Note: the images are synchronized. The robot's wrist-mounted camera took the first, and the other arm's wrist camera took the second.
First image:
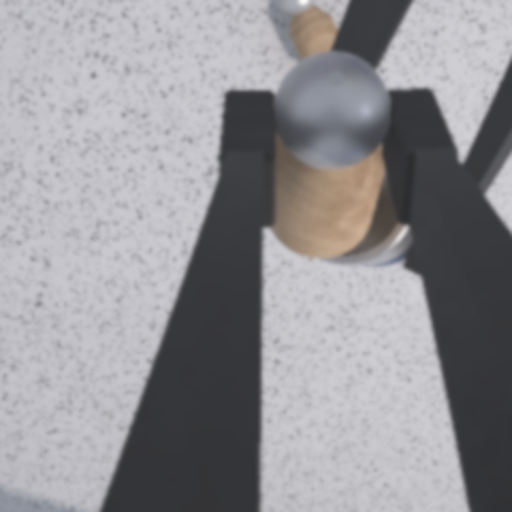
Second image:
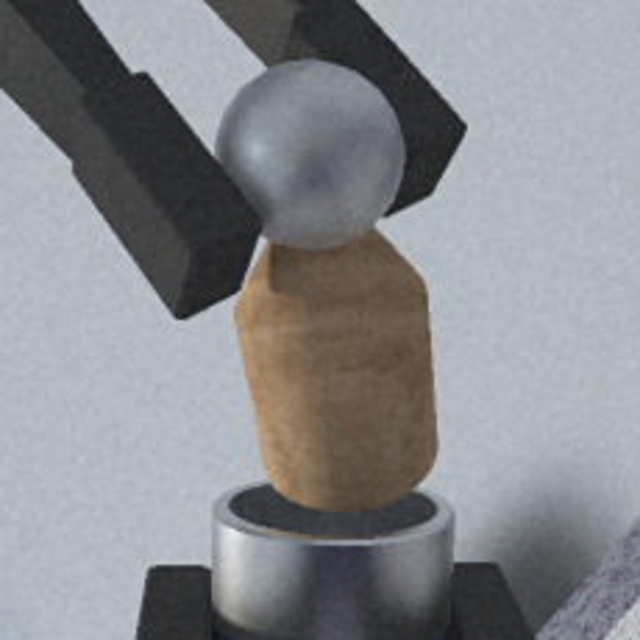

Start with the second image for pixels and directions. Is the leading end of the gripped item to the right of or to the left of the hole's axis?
right
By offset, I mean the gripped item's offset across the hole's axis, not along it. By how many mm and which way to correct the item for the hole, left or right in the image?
1.7 mm left
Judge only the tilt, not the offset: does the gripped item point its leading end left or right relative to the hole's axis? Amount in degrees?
right, 7 degrees
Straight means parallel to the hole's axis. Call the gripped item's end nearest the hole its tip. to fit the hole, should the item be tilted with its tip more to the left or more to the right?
left
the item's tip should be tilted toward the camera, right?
yes
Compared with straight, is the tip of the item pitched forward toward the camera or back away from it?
The tip is pitched back away from the camera.
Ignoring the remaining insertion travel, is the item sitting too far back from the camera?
Yes.
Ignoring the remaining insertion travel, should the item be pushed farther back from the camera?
No.
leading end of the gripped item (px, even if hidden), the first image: [318, 210]
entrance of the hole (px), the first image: [347, 196]
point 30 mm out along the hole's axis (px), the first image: [288, 179]
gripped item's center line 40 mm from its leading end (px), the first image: [334, 94]
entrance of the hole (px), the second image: [333, 504]
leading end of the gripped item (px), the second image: [350, 453]
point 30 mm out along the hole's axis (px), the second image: [337, 215]
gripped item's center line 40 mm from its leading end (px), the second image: [302, 110]
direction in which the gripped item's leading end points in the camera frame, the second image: [0.17, 0.75, 0.64]
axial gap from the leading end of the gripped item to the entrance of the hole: 4.5 mm
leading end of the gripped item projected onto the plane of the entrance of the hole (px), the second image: [349, 493]
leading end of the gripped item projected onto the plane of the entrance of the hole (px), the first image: [326, 212]
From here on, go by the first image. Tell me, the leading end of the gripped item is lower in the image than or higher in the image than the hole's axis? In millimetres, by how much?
lower, 3.8 mm
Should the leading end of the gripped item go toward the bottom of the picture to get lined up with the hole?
no
